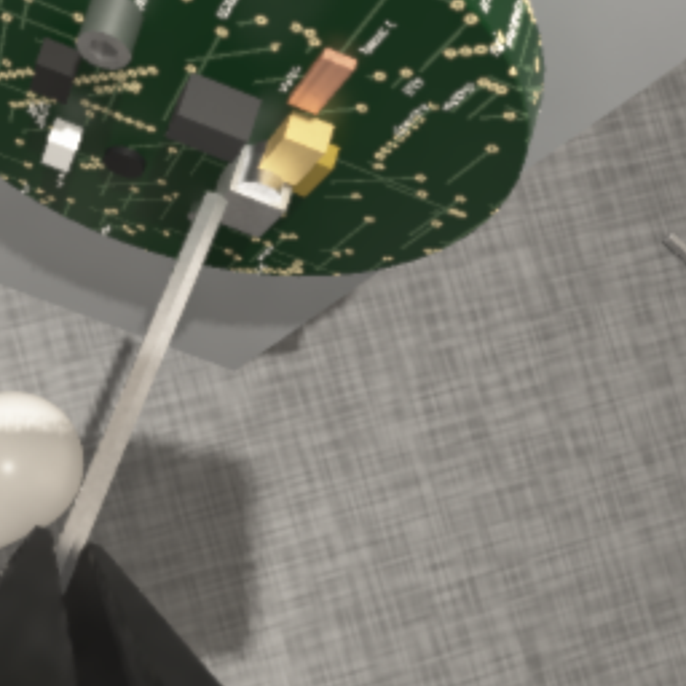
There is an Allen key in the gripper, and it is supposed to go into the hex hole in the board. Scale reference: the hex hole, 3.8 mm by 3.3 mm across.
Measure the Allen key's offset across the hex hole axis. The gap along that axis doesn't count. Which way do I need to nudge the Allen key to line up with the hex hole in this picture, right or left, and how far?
Left, 18.7 mm
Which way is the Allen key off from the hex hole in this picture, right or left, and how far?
Right, 18.7 mm
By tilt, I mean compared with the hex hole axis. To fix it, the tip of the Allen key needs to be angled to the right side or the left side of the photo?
It needs to be angled to the left side.
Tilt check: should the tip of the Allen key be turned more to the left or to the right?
left
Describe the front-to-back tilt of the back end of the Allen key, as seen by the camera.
Leaning toward the camera
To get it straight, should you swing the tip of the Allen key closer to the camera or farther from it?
closer
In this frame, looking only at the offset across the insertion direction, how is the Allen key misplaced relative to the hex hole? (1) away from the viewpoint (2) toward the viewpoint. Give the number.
1
